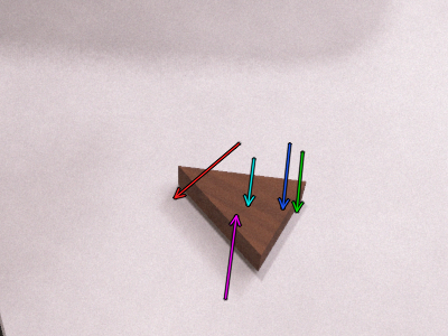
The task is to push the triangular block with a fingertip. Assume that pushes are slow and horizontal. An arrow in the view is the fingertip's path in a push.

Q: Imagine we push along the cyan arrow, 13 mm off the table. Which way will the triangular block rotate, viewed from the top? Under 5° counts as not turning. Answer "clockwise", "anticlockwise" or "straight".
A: straight
